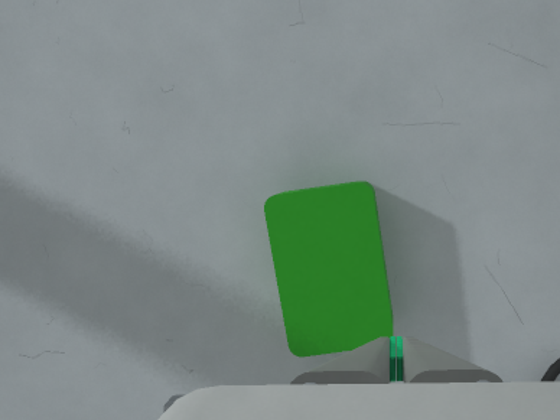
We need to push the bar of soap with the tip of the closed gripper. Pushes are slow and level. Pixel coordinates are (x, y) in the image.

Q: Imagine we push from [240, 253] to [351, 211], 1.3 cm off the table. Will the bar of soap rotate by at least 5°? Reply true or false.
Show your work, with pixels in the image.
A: In the image, it goes mostly right.
The center of mass is at [332, 267].
The push's line passes above the center of mass.
Pushing right, above the center of mass, turns it clockwise.
Answer: true
